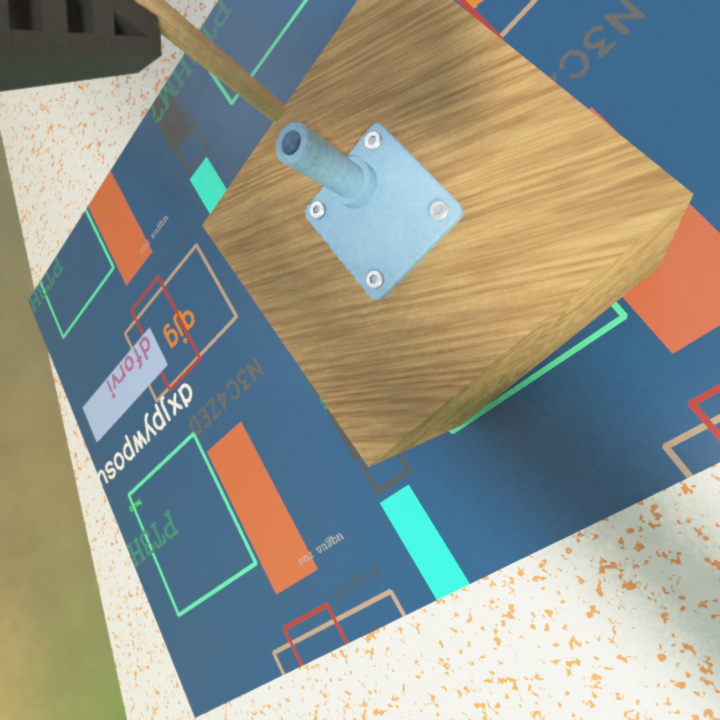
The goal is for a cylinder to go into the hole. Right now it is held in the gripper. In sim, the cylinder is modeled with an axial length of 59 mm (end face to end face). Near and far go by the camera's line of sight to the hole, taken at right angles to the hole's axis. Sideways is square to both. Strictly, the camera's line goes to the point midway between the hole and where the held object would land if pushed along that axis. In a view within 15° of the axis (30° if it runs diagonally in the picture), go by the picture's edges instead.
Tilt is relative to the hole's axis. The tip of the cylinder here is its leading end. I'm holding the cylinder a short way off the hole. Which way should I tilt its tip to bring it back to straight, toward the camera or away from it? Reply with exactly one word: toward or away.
toward
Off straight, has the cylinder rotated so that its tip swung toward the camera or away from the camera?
Away from the camera
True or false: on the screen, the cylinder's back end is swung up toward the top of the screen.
True
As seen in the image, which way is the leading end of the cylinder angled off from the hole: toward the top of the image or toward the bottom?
bottom
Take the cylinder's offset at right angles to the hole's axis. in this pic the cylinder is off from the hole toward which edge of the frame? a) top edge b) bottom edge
a
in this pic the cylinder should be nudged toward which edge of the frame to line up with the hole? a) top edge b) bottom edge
b
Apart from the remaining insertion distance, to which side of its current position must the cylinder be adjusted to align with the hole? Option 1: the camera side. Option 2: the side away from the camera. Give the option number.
2
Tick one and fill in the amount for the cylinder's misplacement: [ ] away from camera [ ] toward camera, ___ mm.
Toward camera, 1 mm
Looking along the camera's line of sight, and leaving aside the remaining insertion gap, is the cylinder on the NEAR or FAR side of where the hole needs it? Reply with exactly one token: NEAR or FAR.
NEAR
